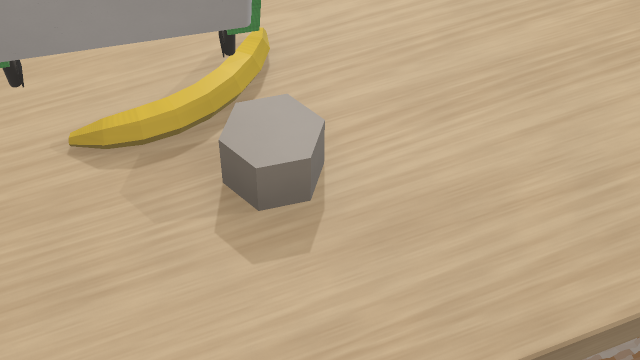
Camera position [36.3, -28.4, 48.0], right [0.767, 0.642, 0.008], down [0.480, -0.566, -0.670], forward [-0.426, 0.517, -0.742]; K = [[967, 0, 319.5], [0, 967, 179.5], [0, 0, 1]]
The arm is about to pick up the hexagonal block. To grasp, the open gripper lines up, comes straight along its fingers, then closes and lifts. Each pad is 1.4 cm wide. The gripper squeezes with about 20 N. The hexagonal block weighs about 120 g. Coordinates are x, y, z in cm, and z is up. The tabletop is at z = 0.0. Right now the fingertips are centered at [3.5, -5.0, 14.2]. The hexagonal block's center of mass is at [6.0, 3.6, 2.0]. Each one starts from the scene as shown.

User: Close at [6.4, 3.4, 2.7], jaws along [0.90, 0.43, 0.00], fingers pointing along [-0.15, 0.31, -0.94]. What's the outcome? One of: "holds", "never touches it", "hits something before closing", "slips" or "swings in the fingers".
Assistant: holds

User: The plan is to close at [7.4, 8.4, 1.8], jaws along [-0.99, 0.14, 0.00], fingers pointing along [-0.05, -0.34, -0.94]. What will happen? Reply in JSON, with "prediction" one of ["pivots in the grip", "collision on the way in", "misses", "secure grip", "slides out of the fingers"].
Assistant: {"prediction": "misses"}

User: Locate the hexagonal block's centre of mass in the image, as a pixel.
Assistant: [273, 151]

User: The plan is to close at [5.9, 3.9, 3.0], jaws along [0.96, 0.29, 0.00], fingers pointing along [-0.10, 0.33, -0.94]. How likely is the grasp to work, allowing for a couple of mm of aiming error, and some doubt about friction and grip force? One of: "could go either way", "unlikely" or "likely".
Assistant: likely

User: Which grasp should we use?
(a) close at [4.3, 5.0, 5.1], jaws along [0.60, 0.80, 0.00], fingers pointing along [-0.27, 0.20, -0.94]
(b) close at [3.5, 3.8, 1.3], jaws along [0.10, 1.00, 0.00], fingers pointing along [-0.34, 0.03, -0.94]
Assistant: (b)

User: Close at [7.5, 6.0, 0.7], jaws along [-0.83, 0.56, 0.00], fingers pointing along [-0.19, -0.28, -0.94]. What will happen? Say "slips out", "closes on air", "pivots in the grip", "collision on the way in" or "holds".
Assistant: slips out

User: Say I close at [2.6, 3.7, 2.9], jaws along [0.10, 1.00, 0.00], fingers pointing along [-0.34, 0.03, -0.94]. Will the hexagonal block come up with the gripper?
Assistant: No
